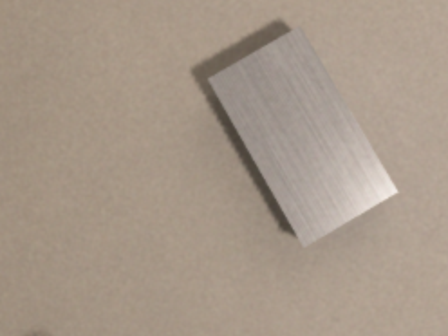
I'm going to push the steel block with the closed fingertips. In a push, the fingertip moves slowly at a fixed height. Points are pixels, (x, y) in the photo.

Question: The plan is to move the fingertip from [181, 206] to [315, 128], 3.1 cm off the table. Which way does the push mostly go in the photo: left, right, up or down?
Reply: right

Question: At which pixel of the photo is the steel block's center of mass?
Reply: [303, 136]

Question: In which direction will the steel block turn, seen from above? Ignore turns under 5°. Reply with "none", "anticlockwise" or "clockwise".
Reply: none
